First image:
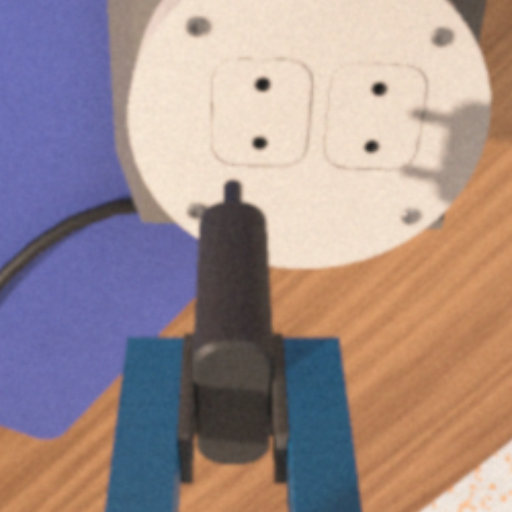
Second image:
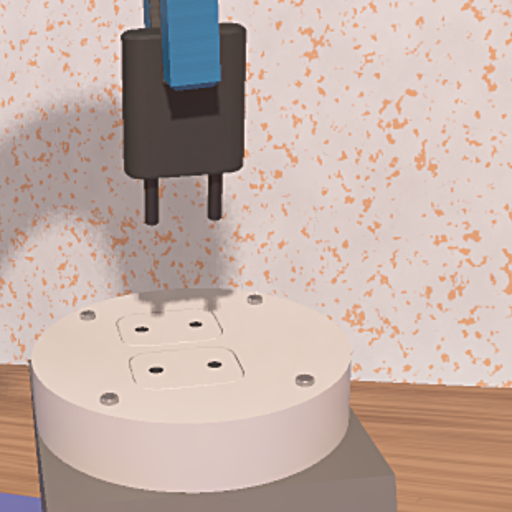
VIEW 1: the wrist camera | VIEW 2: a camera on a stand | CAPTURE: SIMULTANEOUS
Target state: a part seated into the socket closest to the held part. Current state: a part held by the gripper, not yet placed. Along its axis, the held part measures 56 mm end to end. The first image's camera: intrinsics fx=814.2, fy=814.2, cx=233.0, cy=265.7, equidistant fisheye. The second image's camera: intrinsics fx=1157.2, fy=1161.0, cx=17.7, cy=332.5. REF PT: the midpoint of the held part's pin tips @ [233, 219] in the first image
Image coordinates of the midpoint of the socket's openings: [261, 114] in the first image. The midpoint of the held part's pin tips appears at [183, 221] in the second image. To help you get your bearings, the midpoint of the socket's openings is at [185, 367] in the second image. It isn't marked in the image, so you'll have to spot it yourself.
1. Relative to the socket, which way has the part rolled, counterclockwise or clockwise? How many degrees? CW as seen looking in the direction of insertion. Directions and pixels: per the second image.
counterclockwise, 1 degree

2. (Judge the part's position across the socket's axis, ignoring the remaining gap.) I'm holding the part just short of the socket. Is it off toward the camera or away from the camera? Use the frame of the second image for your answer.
It's off toward the camera.

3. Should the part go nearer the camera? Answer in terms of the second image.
No

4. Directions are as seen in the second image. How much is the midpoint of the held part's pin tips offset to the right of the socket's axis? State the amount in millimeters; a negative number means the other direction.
+0.6

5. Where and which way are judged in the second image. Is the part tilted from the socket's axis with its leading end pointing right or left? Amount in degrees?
left, 1 degree

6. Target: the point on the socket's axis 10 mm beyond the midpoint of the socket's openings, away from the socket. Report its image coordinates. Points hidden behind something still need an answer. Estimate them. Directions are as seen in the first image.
[262, 131]

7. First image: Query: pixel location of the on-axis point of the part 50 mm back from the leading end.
[233, 385]

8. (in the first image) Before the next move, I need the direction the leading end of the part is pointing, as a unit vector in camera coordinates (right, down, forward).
[0.00, -0.65, 0.76]

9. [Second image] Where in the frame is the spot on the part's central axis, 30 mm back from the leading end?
[183, 122]

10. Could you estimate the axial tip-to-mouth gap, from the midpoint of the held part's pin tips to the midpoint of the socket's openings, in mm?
52.2 mm

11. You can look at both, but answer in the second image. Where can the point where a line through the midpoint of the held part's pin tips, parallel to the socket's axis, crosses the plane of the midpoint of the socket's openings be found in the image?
[187, 378]

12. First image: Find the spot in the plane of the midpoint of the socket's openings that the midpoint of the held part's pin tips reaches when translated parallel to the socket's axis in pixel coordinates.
[233, 111]
